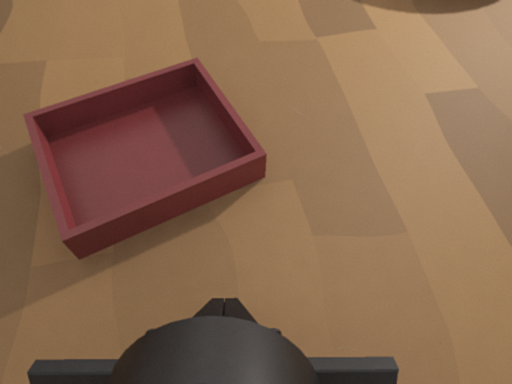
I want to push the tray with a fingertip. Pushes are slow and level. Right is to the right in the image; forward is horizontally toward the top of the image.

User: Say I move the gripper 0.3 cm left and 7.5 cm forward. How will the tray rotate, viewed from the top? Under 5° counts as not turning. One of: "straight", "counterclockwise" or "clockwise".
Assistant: counterclockwise

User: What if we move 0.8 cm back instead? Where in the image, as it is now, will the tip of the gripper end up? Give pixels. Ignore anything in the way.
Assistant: (224, 320)

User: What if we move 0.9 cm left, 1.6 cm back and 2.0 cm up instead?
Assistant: (194, 330)

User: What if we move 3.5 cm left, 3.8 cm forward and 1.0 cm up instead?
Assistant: (149, 210)
